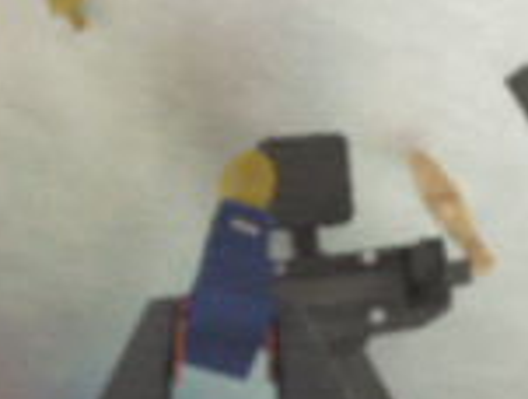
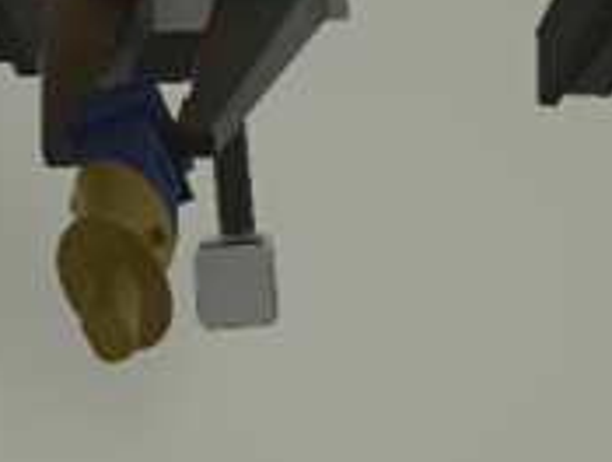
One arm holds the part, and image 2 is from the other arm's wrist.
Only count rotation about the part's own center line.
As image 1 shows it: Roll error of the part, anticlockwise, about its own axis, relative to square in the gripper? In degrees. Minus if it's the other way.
-16.3
